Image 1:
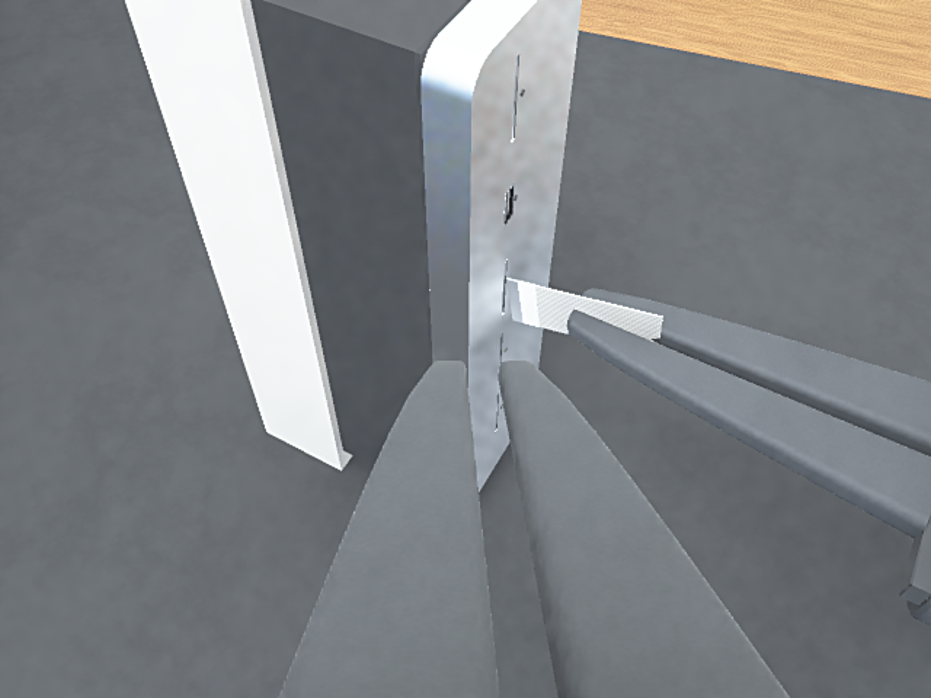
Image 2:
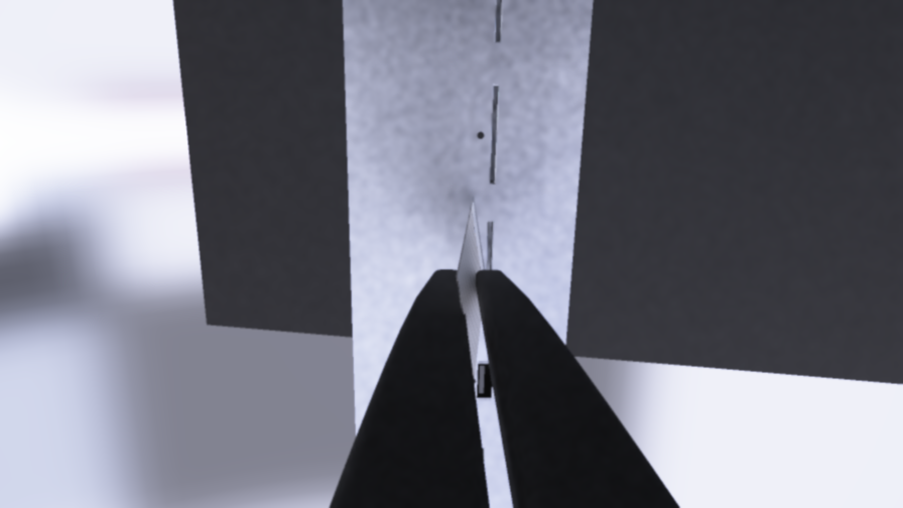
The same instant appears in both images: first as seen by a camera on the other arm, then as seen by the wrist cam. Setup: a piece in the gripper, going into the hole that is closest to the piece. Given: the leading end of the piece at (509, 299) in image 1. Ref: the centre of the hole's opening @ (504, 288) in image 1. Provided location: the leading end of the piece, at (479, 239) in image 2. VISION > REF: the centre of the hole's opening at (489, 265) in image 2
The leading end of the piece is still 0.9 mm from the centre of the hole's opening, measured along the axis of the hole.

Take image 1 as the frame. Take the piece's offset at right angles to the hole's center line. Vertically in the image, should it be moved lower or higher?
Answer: Higher
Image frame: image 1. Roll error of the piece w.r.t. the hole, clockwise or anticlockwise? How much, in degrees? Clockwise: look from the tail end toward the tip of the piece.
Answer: Anticlockwise, 10°
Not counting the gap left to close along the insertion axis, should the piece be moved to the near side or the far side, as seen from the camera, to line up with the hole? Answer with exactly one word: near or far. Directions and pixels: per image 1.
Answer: near
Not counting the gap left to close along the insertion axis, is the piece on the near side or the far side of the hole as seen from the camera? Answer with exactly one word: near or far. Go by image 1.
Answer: far
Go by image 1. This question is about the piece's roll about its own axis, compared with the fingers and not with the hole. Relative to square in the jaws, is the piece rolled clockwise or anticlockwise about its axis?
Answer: Anticlockwise
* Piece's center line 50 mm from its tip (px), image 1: (653, 336)
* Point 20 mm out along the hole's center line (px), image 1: (558, 311)
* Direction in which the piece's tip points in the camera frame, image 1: [-0.92, -0.25, 0.29]
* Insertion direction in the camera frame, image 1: [-0.87, -0.39, 0.30]
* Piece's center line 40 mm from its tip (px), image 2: (469, 303)
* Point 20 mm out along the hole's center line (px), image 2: (495, 291)
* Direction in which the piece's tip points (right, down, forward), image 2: [0.10, -0.40, 0.91]
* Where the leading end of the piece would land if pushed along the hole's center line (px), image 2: (479, 238)
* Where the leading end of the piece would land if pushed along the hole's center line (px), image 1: (507, 298)
